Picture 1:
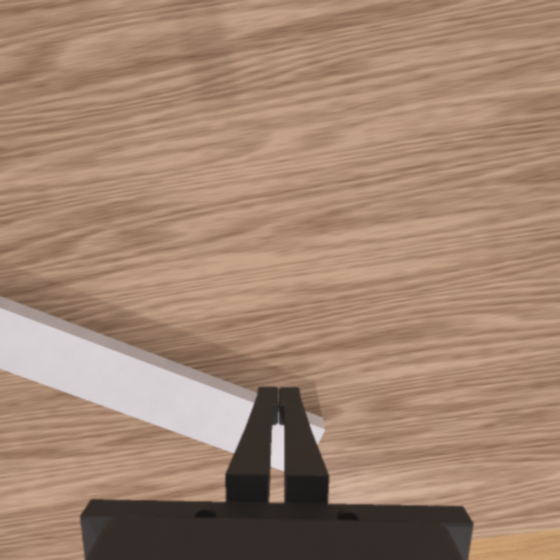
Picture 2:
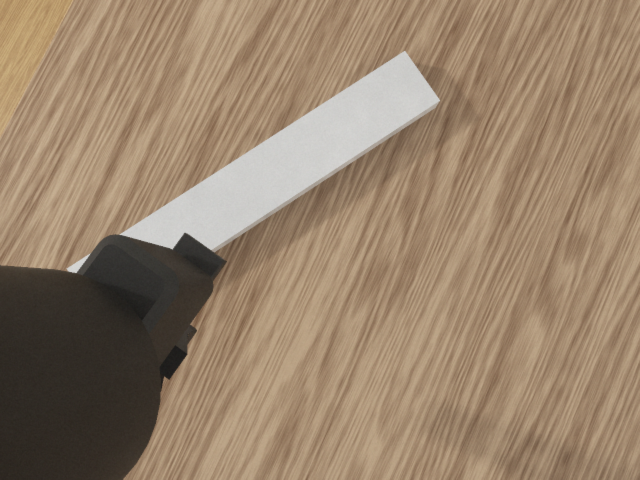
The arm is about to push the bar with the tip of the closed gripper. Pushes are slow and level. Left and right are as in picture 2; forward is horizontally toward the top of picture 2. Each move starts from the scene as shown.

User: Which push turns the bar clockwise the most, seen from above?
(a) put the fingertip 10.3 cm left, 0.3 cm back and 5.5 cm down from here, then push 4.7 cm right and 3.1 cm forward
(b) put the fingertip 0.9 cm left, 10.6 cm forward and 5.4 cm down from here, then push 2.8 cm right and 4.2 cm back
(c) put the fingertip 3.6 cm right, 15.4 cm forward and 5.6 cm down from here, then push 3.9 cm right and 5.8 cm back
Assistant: (c)

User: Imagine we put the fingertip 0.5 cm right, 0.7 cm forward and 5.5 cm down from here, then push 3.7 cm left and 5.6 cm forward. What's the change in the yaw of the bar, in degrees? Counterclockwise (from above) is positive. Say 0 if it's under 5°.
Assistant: -19

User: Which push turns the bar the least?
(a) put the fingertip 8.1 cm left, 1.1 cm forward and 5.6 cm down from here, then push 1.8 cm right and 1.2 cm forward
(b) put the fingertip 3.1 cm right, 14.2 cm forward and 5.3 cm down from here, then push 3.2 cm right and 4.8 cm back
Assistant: (a)

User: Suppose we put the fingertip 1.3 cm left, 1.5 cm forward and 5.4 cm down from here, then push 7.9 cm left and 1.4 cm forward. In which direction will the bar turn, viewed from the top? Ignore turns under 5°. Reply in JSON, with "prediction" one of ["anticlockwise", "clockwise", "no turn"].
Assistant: {"prediction": "clockwise"}

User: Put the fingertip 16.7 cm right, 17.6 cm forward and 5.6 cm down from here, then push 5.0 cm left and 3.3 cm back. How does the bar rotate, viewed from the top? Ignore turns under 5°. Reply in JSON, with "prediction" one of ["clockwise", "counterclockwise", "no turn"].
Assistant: {"prediction": "no turn"}

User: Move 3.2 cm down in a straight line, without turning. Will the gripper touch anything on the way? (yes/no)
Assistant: no

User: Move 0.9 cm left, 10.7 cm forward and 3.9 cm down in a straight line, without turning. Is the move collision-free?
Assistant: Yes
